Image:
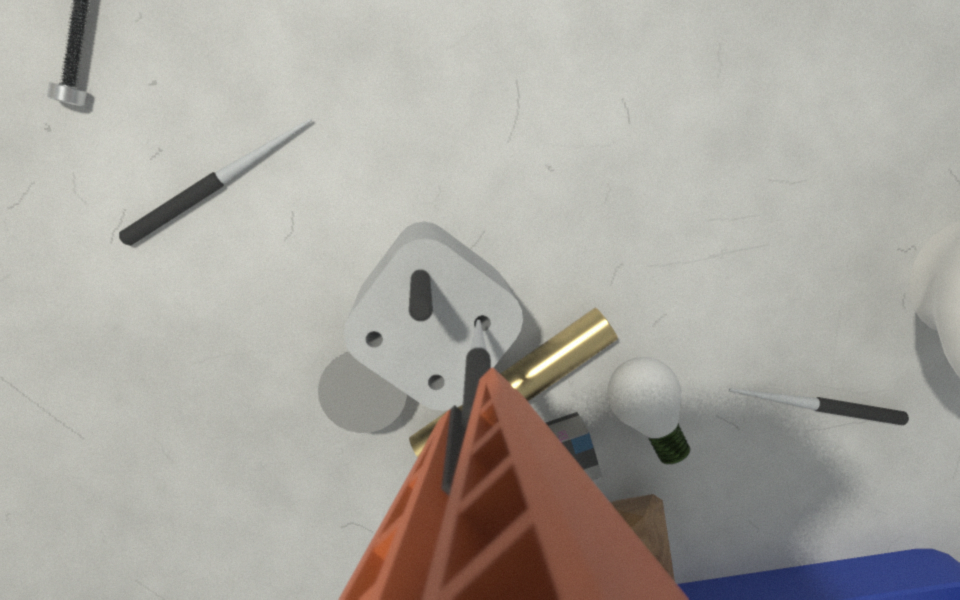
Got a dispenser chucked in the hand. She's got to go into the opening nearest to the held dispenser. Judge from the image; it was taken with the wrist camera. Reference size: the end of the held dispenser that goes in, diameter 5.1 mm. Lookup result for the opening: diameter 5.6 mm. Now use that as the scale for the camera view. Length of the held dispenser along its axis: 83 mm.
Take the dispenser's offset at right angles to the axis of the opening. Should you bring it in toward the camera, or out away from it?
Out away from it
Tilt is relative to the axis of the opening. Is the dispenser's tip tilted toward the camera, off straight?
No.
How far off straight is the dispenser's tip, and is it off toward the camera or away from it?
3°, away from the camera
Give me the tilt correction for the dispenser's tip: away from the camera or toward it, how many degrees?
Toward the camera, 3°
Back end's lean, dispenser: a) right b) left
b
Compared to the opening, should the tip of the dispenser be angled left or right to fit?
Left.
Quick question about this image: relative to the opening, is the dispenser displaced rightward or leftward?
It's displaced leftward.
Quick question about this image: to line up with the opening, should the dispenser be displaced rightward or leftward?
It should be displaced rightward.
